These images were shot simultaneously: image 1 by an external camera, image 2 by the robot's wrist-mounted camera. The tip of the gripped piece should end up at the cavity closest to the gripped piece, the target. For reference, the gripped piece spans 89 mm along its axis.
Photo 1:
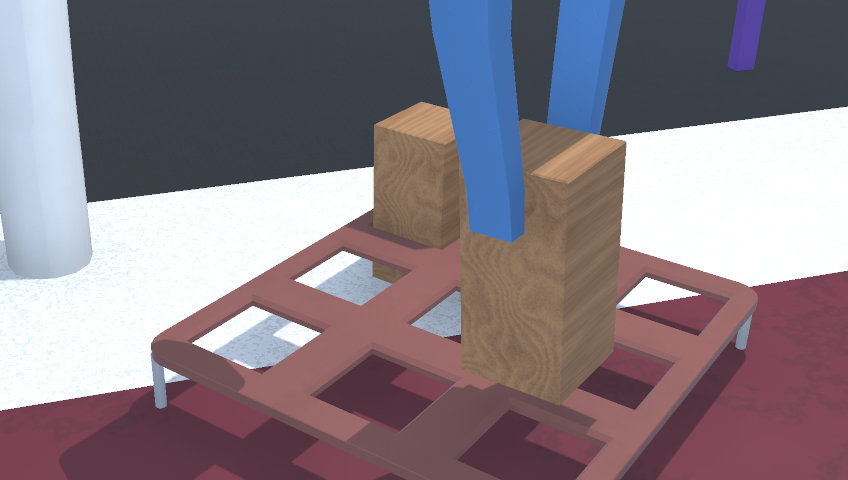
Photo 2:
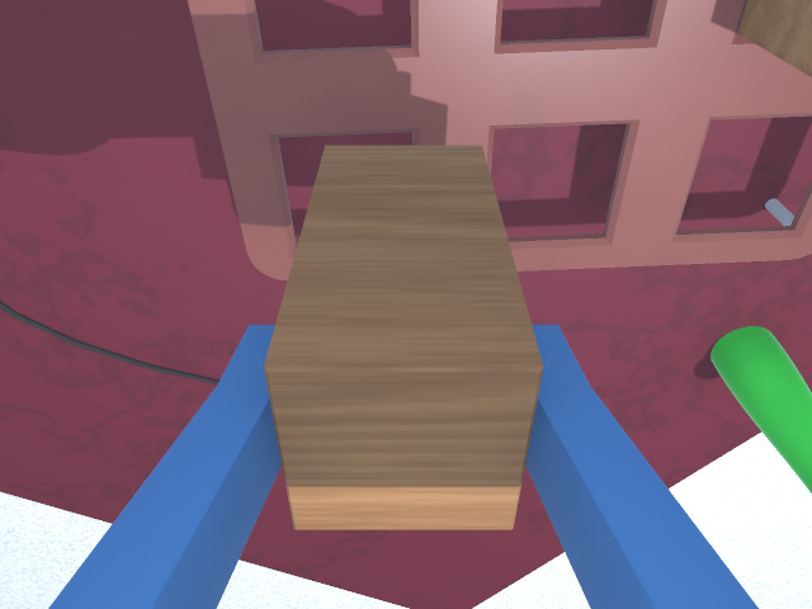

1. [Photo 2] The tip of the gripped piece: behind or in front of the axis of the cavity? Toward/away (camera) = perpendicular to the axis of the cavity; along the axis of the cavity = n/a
In front

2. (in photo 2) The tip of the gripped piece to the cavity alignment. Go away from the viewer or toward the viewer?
Away

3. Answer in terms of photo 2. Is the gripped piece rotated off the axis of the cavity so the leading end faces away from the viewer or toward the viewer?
Away

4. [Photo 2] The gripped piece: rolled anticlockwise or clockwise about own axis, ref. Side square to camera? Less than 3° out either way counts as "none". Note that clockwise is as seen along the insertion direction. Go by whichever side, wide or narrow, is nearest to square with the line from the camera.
none

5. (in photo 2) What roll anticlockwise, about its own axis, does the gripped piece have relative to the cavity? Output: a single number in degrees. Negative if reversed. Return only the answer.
-2

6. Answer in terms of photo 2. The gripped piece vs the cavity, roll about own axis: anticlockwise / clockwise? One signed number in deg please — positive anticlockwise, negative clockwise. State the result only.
-2

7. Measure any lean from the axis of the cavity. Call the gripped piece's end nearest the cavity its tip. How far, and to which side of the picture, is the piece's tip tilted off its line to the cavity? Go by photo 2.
2° to the right

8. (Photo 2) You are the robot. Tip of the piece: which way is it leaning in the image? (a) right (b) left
a
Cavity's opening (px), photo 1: [531, 446]
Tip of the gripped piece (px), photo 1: [538, 361]
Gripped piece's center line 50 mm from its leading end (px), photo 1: [541, 247]
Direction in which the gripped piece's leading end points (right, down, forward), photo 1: [0.03, 0.89, 0.46]
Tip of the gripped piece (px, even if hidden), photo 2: [403, 214]
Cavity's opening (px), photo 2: [350, 198]
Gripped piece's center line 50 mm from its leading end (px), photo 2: [403, 319]
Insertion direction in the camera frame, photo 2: [-0.03, -0.63, 0.78]
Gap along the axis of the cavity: 0.0261 m
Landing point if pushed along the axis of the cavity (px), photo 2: [401, 172]
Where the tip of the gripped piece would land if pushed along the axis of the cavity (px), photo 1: [533, 416]

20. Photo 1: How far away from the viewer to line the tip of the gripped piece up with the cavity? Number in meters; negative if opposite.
-0.0194
